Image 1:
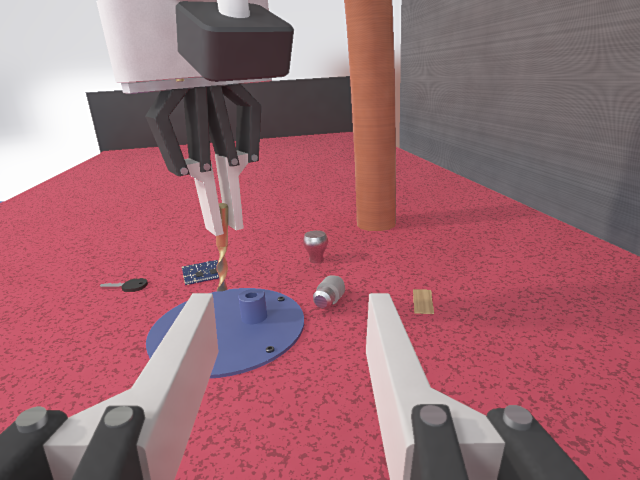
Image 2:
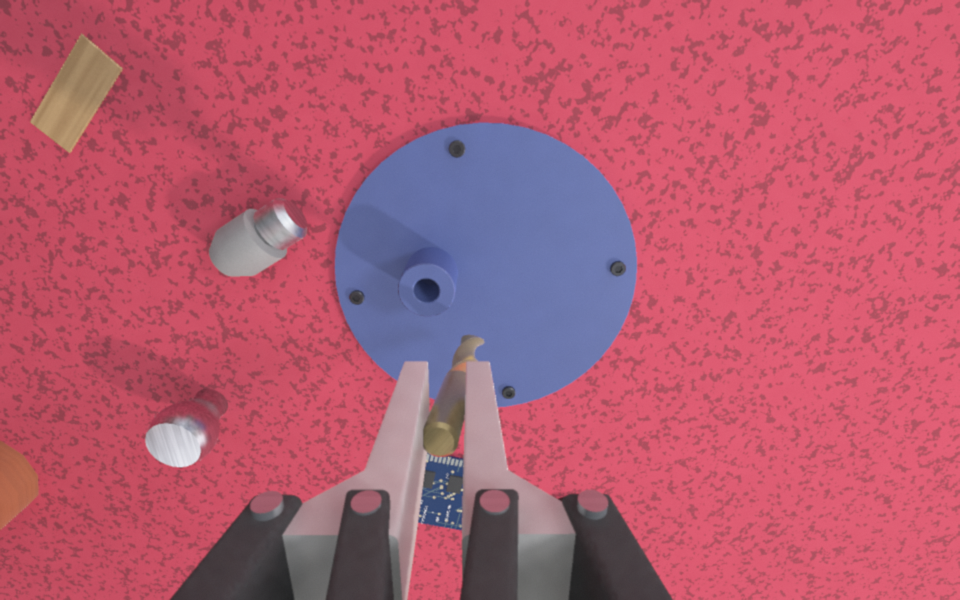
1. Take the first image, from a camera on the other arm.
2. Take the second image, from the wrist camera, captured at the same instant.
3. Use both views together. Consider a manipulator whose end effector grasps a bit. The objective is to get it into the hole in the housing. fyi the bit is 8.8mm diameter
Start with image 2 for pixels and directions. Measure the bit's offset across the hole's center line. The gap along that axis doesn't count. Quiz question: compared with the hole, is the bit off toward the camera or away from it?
Away from it
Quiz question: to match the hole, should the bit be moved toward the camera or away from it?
Toward it
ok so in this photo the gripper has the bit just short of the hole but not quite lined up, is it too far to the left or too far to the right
too far to the right
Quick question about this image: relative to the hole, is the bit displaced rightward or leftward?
It's displaced rightward.
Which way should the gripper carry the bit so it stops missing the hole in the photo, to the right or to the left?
It should carry it to the left.
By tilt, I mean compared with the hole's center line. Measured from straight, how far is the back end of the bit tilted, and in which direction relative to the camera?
8°, toward the camera
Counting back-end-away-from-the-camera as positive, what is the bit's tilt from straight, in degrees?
-8 degrees
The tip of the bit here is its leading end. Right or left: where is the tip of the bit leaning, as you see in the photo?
right
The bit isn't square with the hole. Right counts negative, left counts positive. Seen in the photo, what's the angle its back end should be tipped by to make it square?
-6°
